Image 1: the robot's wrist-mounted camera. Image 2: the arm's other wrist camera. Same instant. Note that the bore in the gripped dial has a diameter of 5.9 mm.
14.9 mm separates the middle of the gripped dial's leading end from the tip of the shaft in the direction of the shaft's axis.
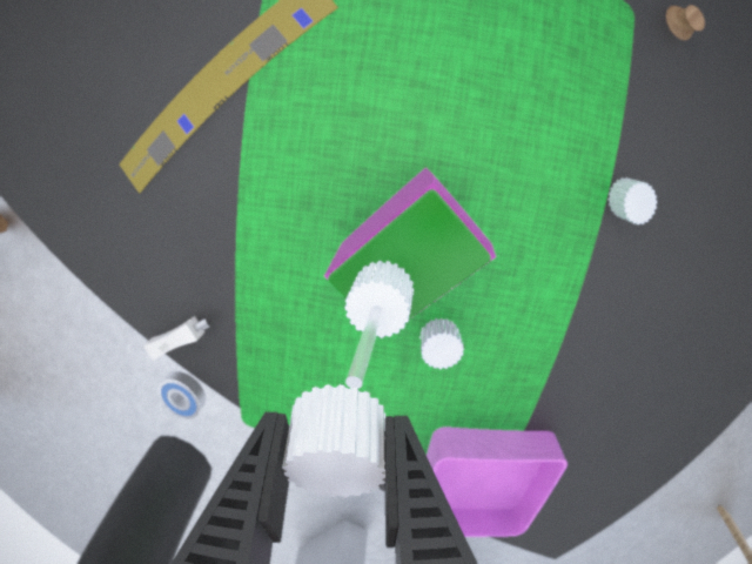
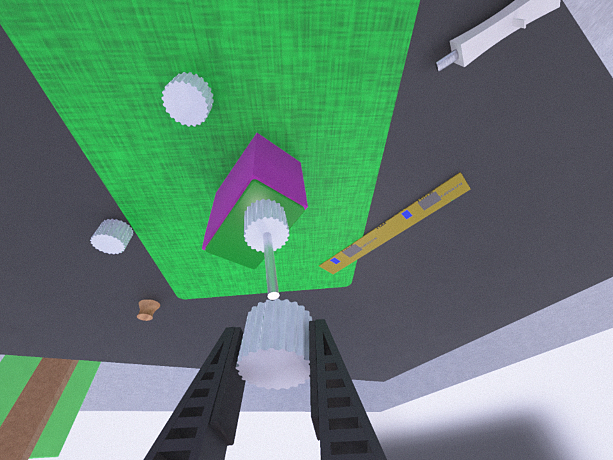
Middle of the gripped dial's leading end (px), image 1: [338, 414]
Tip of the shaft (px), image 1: [353, 382]
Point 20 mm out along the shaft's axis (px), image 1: [340, 425]
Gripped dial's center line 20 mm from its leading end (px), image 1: [334, 470]
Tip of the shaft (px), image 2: [273, 295]
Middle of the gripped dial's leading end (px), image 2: [279, 320]
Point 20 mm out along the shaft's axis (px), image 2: [277, 333]
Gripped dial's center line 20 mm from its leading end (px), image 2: [275, 365]
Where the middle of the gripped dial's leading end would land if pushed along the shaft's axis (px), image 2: [276, 294]
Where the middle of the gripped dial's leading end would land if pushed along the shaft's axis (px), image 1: [349, 383]
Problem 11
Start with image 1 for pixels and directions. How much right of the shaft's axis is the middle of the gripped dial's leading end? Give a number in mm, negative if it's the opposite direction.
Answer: -1
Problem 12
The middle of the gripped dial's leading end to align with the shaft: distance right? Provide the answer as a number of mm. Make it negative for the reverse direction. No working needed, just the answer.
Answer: +1
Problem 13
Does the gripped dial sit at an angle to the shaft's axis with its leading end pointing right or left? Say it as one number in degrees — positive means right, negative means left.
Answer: -11
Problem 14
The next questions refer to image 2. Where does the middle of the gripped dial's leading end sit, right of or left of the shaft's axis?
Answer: Right
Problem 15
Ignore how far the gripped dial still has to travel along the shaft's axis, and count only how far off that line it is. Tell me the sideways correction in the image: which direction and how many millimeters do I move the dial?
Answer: Left, 2 mm
